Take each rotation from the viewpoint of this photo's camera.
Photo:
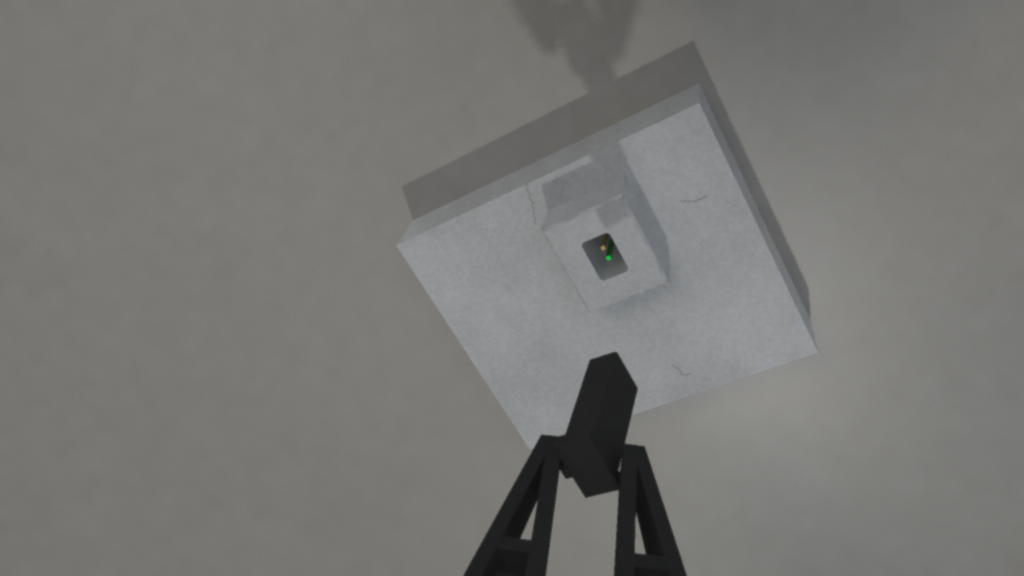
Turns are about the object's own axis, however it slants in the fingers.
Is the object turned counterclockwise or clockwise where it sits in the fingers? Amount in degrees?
32° counterclockwise
